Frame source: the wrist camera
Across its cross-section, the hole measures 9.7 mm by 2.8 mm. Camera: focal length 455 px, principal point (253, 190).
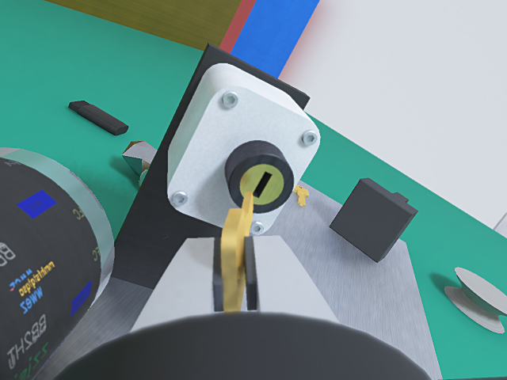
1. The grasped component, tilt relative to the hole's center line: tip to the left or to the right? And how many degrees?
9° right
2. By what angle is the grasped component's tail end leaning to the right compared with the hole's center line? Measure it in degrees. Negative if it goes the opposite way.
-9
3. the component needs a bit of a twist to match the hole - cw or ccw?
cw
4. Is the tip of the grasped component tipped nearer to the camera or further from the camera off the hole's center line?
Further
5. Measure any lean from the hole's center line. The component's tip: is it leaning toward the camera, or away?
away
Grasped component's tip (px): (249, 200)
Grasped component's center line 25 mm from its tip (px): (242, 229)
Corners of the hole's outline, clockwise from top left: (265, 171), (272, 174), (258, 198), (251, 195)
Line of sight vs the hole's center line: 28°
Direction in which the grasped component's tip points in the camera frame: [0.07, -0.29, 0.96]
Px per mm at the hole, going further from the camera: 2.7
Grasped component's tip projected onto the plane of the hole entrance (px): (246, 189)
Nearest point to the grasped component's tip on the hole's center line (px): (266, 195)
